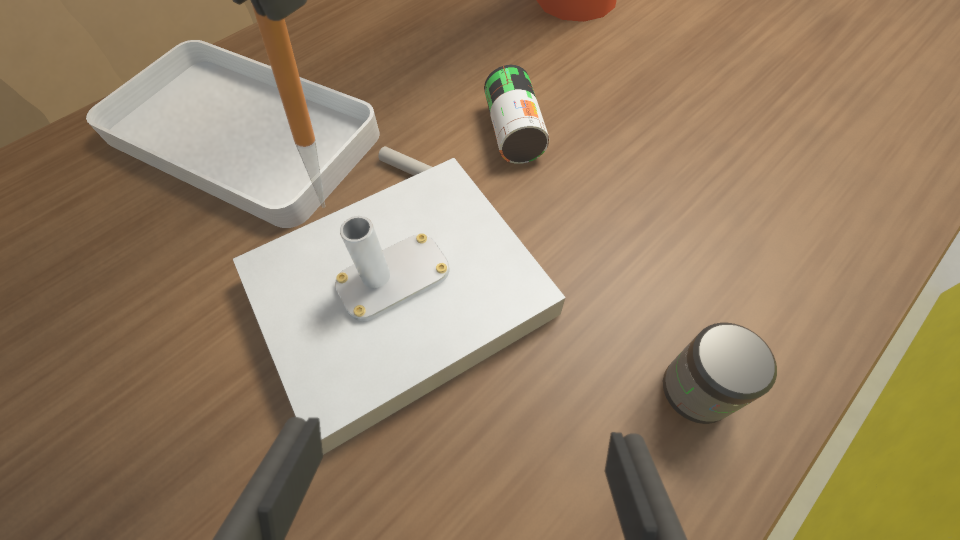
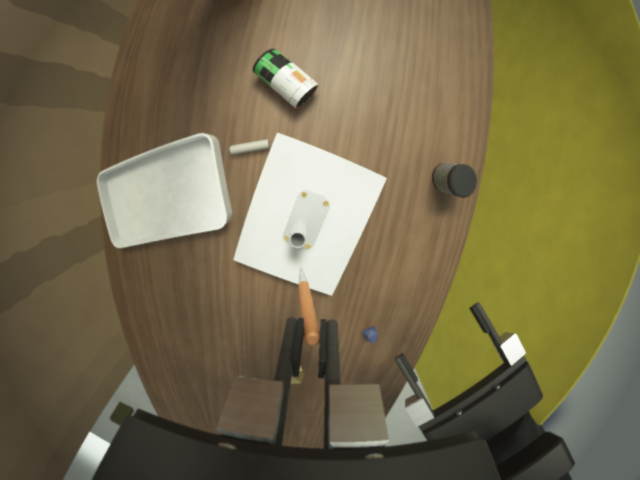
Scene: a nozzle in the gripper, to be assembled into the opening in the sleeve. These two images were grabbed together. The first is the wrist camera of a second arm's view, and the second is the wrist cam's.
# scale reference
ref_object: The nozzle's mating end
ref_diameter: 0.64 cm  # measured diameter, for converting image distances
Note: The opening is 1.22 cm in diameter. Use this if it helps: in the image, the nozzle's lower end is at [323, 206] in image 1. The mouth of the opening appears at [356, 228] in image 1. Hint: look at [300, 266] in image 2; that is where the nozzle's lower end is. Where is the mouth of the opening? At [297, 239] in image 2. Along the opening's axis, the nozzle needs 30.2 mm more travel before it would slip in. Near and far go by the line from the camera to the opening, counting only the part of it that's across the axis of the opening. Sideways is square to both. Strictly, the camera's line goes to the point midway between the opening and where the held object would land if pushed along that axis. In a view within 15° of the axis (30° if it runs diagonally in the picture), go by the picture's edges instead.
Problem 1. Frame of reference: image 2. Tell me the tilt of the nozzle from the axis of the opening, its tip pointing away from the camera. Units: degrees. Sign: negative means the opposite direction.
5
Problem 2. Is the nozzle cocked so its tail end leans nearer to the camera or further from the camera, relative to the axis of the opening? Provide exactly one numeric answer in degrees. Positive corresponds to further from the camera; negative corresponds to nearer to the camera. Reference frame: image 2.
-5
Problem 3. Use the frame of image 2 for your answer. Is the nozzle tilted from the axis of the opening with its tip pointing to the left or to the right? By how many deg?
5 degrees left
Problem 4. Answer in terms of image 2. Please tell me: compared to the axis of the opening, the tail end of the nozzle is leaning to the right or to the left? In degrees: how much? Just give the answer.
5 degrees right
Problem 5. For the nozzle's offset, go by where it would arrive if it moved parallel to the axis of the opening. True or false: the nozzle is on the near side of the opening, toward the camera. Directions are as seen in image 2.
False
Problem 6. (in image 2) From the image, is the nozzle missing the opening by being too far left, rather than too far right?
No
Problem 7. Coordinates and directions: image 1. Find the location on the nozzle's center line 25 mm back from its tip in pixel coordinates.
[310, 160]
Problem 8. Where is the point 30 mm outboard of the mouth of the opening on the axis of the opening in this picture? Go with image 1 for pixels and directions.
[337, 184]
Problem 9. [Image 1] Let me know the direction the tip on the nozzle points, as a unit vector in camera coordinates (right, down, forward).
[-0.10, 0.51, 0.85]
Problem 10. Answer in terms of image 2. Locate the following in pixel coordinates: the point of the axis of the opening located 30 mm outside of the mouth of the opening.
[295, 252]
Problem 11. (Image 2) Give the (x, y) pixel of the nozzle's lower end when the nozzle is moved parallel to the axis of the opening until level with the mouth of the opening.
[302, 252]
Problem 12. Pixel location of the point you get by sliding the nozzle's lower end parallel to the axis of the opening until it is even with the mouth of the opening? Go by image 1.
[344, 249]
